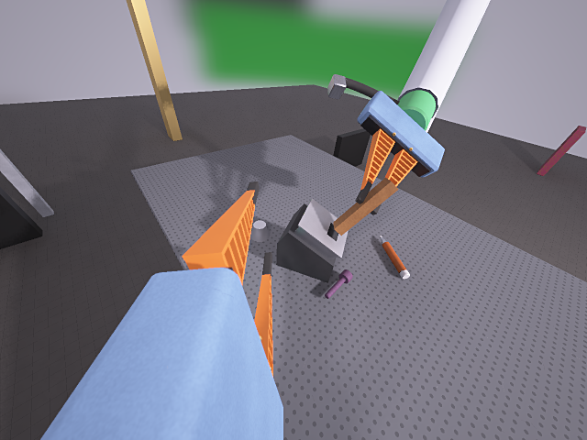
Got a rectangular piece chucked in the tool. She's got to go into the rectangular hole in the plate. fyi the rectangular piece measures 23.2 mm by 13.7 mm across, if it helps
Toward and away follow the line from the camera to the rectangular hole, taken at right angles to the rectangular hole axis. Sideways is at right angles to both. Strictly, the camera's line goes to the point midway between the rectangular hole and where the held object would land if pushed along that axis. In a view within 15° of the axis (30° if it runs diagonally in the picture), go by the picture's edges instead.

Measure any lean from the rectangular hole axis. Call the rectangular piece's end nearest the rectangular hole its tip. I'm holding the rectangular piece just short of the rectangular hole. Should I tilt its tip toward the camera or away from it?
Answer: Away from the camera.
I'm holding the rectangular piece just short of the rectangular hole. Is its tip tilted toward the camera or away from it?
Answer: Toward the camera.
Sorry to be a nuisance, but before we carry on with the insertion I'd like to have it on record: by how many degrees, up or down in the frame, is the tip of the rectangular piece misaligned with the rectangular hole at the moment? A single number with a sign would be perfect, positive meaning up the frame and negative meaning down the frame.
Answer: -2°
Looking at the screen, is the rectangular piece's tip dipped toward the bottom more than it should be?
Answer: Yes
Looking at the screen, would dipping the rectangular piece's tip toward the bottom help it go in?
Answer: No
